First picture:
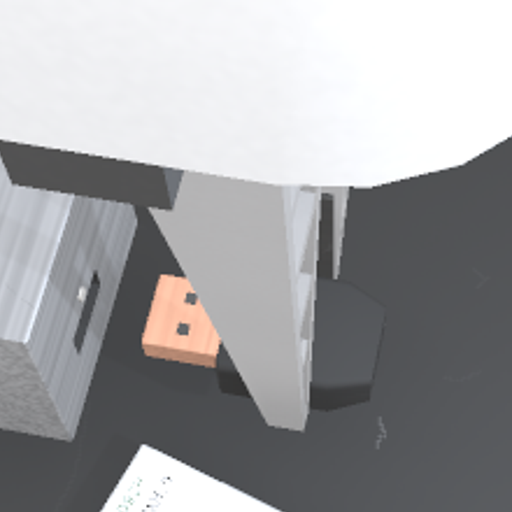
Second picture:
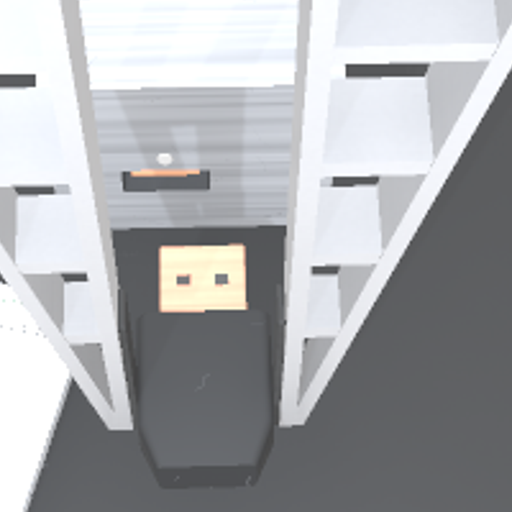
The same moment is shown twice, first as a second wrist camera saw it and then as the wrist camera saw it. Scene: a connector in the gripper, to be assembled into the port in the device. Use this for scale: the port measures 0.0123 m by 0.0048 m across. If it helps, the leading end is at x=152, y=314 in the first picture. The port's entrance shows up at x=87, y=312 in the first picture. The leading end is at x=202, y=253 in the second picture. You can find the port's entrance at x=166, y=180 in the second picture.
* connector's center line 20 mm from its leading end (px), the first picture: x=281, y=336
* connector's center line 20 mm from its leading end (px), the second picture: x=205, y=378
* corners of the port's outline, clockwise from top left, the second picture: x=121, y=171, x=209, y=169, x=210, y=190, x=123, y=192
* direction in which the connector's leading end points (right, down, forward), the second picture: [-0.02, -0.93, 0.36]
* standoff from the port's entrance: 7.7 mm
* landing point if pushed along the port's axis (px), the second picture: x=201, y=208
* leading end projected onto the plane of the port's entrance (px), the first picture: x=103, y=305
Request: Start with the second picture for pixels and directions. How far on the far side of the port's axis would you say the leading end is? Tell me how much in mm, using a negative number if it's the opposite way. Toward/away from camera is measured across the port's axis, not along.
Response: 6.6
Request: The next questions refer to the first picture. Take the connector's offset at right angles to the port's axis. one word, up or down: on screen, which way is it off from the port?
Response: up
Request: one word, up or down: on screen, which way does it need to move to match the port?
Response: down
